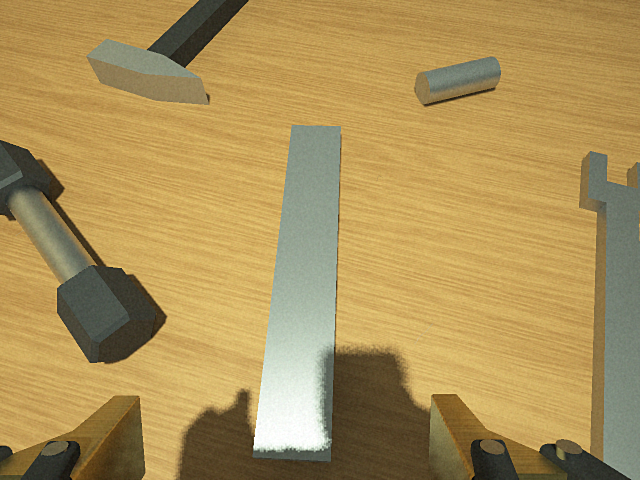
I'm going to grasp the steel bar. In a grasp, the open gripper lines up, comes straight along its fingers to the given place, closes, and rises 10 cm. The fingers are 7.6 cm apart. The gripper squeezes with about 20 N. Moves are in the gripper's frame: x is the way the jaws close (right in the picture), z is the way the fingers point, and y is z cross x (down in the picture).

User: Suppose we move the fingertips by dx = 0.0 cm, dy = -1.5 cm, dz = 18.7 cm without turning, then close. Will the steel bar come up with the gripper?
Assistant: Yes.

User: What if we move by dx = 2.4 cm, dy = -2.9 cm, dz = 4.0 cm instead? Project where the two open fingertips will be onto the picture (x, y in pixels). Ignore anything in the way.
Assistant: (254, 288) and (471, 287)
